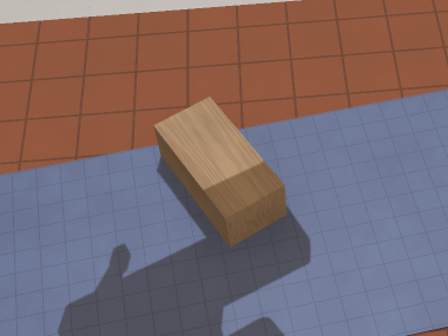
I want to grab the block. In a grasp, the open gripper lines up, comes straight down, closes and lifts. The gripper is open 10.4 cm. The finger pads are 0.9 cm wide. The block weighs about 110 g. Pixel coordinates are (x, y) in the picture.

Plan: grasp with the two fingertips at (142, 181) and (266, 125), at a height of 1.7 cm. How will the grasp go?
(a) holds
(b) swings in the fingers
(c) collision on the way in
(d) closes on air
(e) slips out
a
